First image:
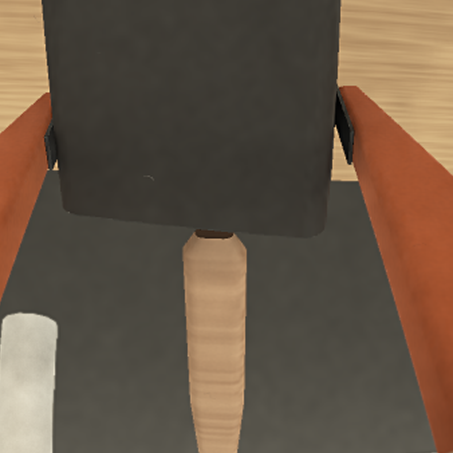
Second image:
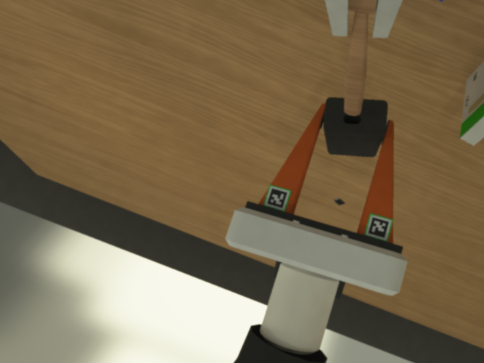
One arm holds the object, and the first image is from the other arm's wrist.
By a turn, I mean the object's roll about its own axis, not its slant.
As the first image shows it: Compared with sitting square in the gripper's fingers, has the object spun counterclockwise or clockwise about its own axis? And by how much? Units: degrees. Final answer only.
6 degrees counterclockwise

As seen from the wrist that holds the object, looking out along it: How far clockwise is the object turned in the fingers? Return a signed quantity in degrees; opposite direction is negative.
6

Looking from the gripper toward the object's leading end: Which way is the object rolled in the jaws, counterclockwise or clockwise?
clockwise

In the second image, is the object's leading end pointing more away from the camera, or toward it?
away

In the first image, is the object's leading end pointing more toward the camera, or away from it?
toward
